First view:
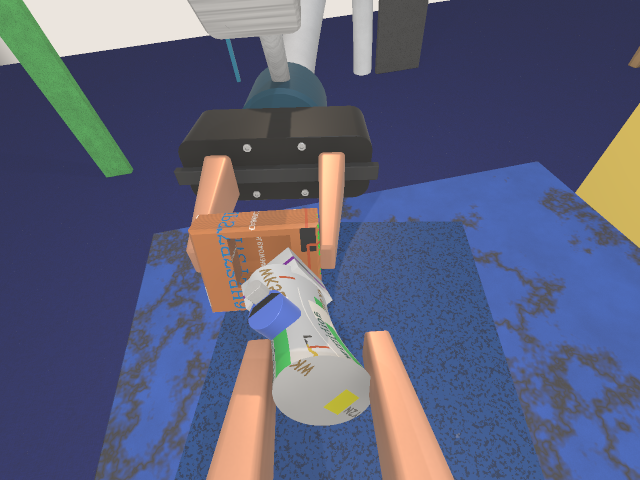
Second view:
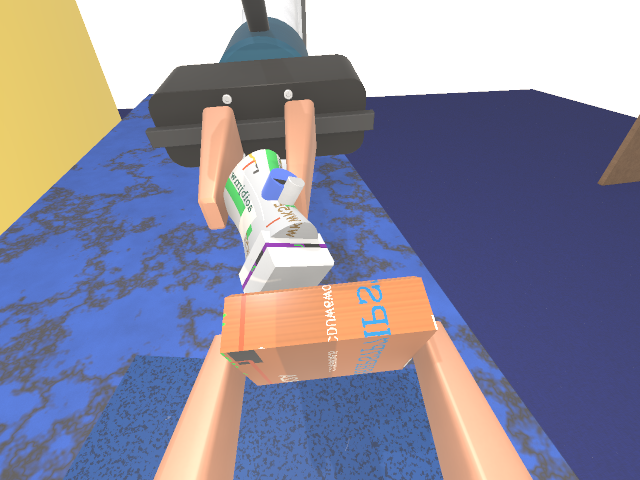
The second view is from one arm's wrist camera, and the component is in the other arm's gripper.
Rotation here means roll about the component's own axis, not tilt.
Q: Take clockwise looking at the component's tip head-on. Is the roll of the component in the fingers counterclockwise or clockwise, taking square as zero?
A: clockwise
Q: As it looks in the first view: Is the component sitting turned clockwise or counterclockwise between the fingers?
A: counterclockwise
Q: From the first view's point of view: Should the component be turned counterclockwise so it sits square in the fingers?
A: no
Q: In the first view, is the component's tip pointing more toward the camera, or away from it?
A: away
